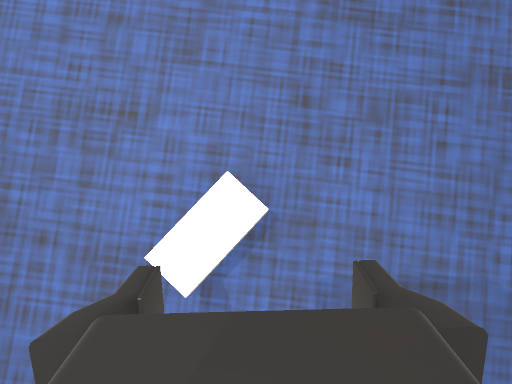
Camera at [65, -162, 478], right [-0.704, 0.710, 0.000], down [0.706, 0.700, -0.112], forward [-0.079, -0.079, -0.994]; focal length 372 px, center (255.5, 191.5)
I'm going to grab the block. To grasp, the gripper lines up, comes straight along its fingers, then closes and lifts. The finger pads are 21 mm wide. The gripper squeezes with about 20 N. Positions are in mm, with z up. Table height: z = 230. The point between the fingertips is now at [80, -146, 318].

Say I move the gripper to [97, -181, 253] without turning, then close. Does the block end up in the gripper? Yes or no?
Yes

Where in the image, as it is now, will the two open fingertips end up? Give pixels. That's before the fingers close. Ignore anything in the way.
[129, 251] and [262, 248]

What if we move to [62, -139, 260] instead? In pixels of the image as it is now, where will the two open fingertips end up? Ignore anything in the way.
[220, 259] and [358, 256]

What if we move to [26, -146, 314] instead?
[253, 198] and [433, 193]
